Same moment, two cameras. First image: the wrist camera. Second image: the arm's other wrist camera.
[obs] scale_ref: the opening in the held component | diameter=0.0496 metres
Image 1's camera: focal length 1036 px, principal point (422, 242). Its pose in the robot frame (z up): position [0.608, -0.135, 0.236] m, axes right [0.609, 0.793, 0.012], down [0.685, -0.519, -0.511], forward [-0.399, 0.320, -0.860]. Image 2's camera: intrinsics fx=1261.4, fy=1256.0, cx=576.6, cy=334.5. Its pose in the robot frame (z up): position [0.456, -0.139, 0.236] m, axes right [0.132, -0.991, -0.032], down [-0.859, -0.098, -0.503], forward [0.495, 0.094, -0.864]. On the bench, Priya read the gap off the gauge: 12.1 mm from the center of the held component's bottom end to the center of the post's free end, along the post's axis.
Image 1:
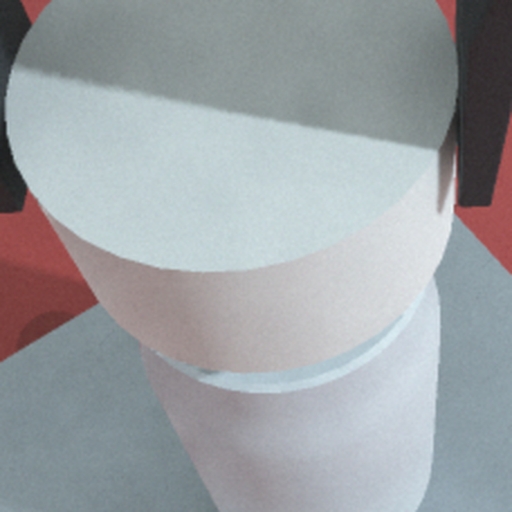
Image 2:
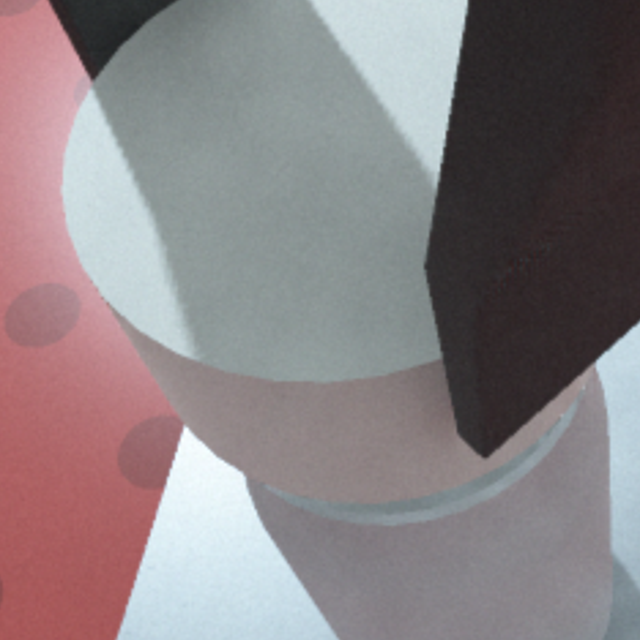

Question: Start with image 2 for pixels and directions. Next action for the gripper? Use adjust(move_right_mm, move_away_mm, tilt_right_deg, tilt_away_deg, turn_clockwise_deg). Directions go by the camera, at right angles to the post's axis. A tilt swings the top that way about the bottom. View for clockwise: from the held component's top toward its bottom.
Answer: adjust(0.1, 0.0, -1, 1, 0)
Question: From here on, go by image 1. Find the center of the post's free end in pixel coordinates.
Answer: (275, 243)
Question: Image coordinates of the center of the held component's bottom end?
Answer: (266, 199)
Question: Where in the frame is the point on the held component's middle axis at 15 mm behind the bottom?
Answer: (250, 138)
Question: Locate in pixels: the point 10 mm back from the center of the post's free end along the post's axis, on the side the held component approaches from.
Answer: (267, 207)
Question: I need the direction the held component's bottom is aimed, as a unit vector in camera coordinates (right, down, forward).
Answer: [0.01, 0.50, 0.87]
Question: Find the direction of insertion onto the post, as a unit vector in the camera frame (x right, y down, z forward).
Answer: [-0.01, 0.51, 0.86]
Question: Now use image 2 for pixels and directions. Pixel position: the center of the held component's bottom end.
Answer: (382, 291)
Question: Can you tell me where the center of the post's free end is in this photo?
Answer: (398, 341)
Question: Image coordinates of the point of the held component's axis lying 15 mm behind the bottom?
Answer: (362, 217)
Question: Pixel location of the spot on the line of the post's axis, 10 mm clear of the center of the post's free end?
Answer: (386, 299)
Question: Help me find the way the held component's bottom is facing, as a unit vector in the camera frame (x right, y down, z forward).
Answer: [0.01, 0.50, 0.87]
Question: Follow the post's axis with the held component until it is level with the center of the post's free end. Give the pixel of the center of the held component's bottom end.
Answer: (398, 342)
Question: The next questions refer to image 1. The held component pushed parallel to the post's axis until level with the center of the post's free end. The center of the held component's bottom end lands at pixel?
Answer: (275, 242)
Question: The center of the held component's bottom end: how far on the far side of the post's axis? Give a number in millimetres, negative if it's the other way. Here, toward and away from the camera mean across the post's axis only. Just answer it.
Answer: 0
